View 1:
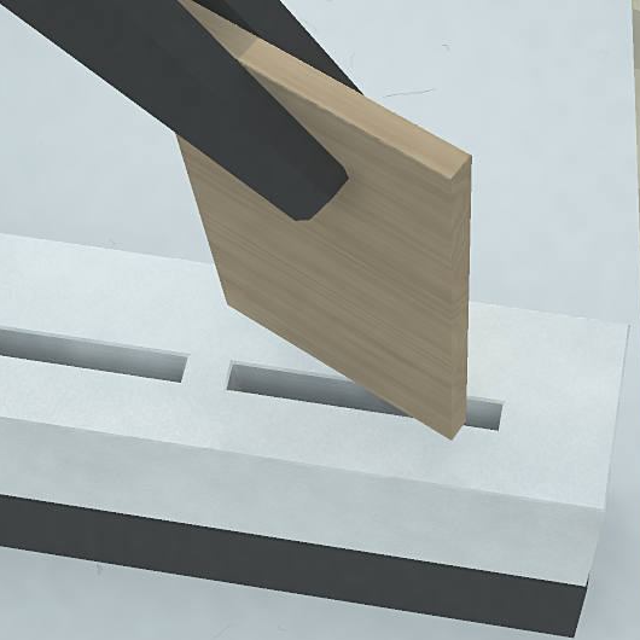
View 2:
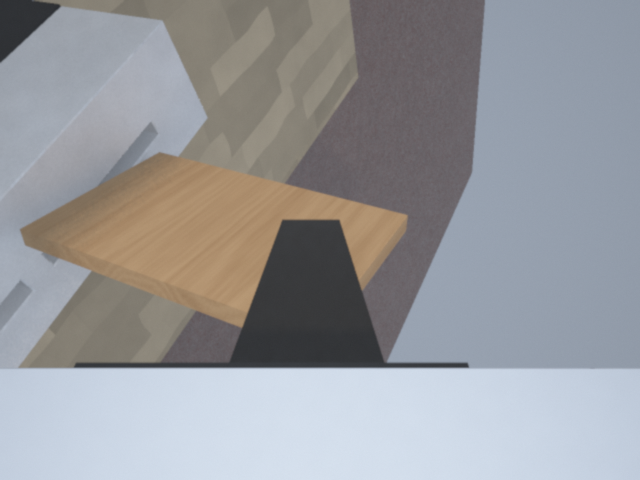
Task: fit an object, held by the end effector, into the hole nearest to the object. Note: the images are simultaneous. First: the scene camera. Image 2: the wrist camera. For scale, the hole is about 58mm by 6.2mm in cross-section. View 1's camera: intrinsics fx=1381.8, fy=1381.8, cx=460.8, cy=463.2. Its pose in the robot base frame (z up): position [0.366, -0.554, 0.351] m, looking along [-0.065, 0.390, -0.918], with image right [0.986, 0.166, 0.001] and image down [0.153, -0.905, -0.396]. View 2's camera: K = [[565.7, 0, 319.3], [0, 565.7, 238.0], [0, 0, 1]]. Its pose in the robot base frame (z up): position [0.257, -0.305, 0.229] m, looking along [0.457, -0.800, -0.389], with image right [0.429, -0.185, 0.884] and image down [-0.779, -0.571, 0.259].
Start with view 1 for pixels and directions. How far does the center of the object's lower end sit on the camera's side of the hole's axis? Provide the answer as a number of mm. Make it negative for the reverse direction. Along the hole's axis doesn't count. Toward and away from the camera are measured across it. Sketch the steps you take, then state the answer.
View 1: tip at (344, 362), hole at (364, 395)
View 2: tip at (99, 193), hole at (106, 189)
Let g be the gap along the axis, d the offset away from view 1's camera, and s the offset to the right in view 1
s ≈ -3.0 mm
In view 1 it looks 7.5 mm out along the axis: 0.44 g + 0.9 d + 0.01 s = 7.5
In view 2 it looks -1.6 mm out along the axis: 0.72 g - 0.69 d + 0.11 s = -1.6
Solving: g = 4.3 mm, d = 6.3 mm
Answer: -6.3
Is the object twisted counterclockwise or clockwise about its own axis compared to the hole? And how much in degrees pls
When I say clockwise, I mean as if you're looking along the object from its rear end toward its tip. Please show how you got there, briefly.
Across its tip, its midline runs from (234, 295) to (458, 431)
Matched to the hole, that would run from (210, 341) to (479, 382)
So it's rolled about 24° clockwise
Answer: clockwise, 24°
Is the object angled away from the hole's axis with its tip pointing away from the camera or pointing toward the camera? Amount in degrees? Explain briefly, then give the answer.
If it were straight, the object would be seen about 28° from end-on
It's seen about 27° from end-on
Its rear end leans 28 - 27 = 1° toward the camera, so its tip points away from the camera
Answer: away, 1°
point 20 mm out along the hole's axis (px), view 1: (357, 350)
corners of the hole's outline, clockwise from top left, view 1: (232, 362), (503, 403), (498, 429), (225, 388)
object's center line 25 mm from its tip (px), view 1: (335, 302)
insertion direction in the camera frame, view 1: [0.00, 0.40, 0.92]
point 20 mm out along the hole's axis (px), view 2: (153, 203)
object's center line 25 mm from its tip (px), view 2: (161, 212)
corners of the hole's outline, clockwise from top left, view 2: (152, 121), (159, 134), (54, 264), (43, 253)
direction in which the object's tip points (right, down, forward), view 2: [-0.89, -0.26, 0.38]
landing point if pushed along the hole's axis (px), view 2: (89, 190)
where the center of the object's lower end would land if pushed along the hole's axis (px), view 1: (346, 371)
